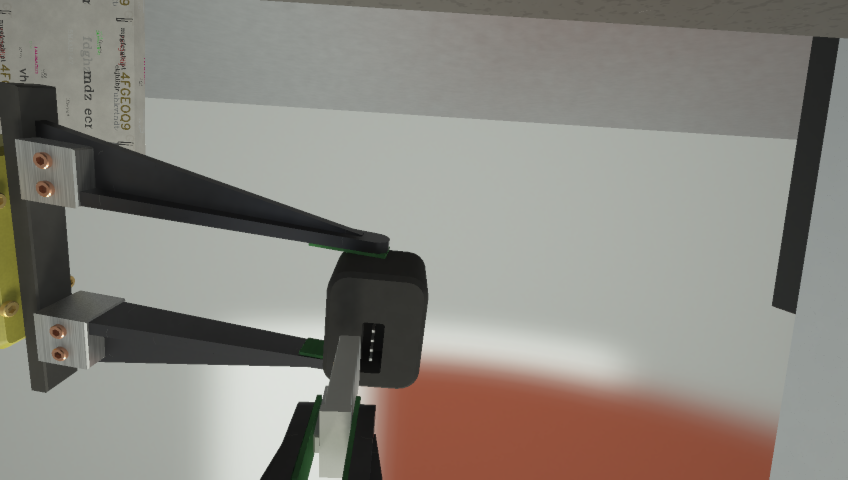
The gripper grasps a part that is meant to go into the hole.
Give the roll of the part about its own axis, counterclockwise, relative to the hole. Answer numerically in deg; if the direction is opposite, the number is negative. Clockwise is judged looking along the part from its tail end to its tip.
+1.7
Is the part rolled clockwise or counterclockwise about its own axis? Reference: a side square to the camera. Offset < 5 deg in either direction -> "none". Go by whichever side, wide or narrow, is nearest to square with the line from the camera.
Counterclockwise
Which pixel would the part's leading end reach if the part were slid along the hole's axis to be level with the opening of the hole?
(352, 347)
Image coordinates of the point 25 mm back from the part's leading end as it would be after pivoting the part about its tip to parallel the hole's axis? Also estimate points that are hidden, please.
(334, 428)
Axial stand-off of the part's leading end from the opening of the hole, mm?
6.2 mm
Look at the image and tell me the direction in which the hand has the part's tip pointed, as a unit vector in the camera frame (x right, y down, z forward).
[-0.06, -0.31, 0.95]
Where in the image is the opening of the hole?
(371, 348)
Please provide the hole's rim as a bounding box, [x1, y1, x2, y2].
[358, 322, 385, 373]
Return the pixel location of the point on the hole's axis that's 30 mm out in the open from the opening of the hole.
(360, 425)
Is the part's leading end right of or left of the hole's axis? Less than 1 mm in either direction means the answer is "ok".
Left
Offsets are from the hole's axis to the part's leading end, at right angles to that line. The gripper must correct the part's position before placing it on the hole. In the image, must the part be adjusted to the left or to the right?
To the right
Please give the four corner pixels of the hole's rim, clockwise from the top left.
(362, 322), (385, 324), (380, 373), (358, 372)
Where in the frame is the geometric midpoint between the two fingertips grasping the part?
(338, 411)
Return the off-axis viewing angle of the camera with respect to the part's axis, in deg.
34.6 deg
